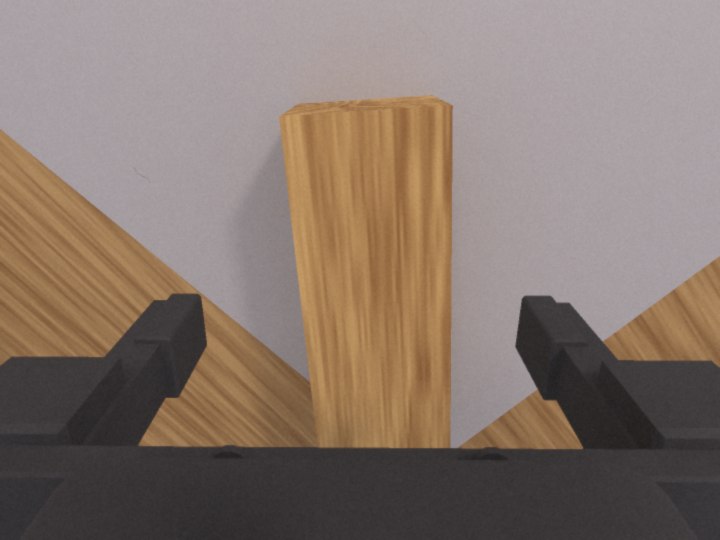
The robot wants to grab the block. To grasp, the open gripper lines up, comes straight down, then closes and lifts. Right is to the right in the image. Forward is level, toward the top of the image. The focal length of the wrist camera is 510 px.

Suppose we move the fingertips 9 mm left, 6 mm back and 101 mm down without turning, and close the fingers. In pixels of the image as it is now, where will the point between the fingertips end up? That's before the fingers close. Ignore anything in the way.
(340, 224)

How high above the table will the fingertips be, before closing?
36 mm

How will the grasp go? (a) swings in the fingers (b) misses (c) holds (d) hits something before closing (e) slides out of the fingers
d

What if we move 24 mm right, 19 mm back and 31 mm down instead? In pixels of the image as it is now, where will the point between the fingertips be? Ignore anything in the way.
(438, 327)

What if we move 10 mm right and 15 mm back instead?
(398, 374)

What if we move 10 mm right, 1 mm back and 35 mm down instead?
(392, 271)

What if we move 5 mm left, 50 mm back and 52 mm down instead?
(347, 373)

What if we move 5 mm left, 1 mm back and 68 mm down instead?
(348, 237)

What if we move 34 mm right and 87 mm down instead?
(445, 219)

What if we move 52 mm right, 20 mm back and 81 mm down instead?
(489, 270)

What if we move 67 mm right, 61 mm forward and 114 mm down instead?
(527, 56)
